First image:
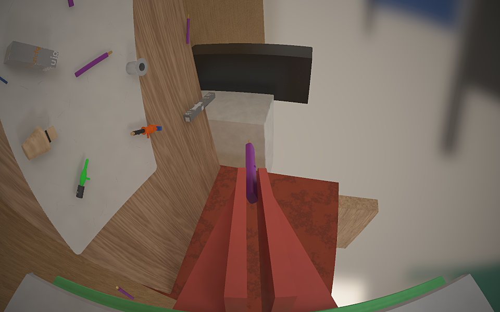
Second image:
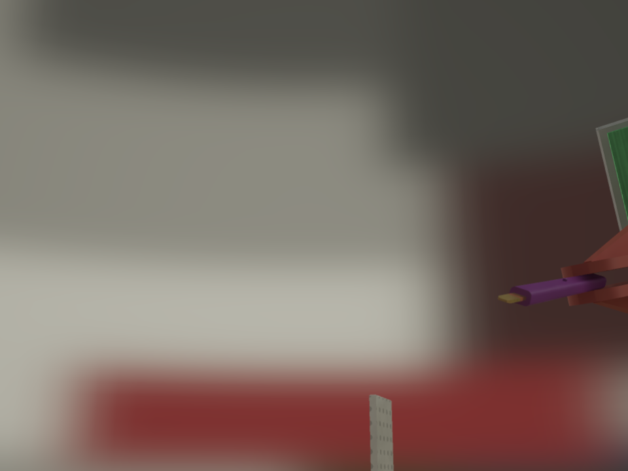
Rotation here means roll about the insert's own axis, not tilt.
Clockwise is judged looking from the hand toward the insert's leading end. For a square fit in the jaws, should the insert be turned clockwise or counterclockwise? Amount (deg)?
Clockwise, 27 deg
